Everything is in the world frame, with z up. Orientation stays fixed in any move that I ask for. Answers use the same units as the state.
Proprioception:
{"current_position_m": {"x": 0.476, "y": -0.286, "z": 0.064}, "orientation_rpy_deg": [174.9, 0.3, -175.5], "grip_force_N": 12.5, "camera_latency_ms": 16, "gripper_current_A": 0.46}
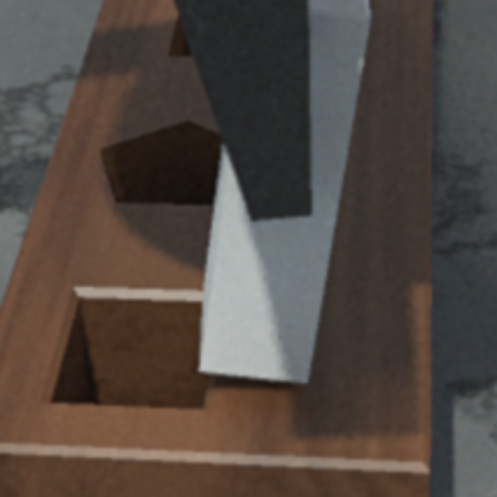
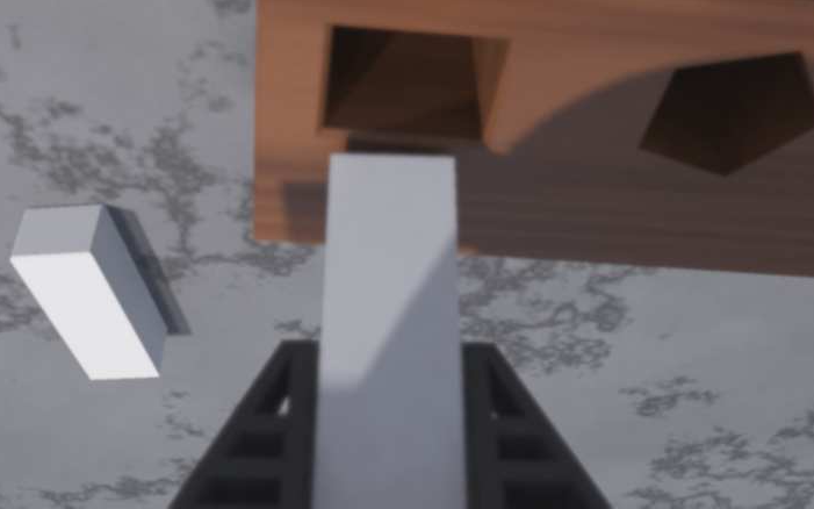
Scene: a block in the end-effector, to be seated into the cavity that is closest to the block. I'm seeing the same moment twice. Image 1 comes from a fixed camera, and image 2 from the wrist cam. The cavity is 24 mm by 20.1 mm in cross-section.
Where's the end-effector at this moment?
{"x": 0.476, "y": -0.286, "z": 0.064}
